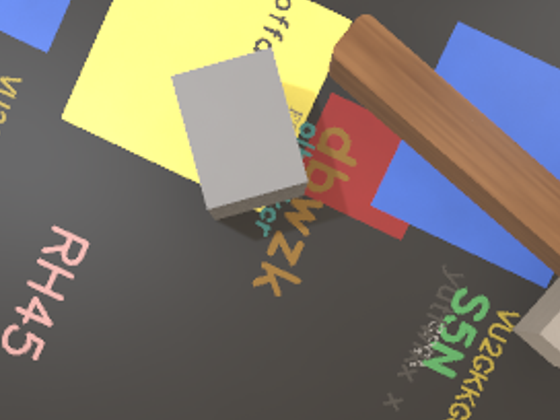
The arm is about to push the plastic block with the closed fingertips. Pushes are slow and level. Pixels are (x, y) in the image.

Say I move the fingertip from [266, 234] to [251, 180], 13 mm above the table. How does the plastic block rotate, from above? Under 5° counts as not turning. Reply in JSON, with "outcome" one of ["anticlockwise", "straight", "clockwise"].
{"outcome": "straight"}
